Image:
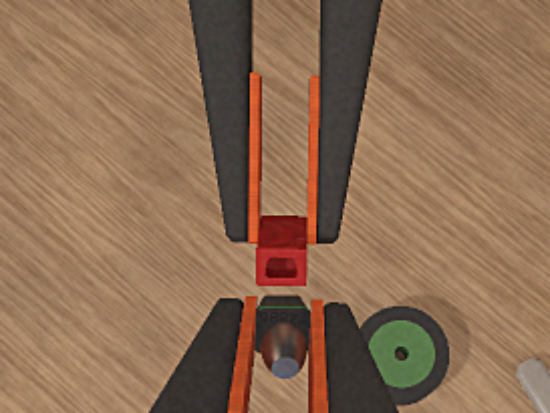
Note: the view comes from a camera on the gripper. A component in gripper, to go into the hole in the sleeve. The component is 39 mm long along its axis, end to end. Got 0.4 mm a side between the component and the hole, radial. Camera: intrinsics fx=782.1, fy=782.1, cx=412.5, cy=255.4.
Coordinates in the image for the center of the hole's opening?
(281, 268)
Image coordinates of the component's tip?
(280, 302)
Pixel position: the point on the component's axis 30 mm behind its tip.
(284, 350)
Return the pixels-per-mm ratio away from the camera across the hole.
3.7
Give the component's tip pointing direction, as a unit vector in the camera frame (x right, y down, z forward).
[-0.18, -0.25, 0.95]
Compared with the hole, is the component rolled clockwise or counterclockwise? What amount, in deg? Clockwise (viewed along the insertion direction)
0°
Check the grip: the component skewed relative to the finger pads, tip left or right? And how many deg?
Left, 2°
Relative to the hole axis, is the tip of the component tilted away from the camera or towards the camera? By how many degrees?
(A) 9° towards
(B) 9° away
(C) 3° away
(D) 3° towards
B
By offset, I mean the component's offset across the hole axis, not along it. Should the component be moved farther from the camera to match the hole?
No
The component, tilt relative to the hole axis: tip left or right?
Left
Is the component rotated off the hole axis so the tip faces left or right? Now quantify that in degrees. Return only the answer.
Left, 2°
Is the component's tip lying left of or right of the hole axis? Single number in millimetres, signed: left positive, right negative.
-0.4
